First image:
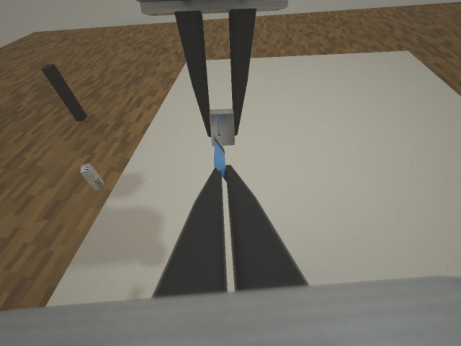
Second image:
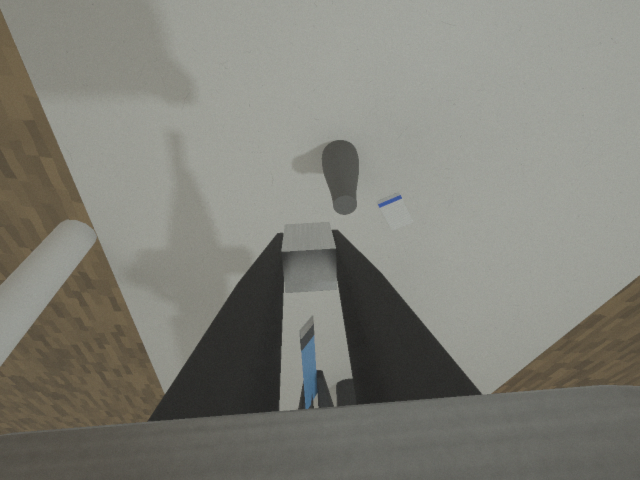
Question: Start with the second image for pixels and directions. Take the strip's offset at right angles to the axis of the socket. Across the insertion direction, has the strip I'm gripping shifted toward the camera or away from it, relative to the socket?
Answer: It has shifted away from the camera.
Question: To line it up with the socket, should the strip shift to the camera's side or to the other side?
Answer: the camera's side
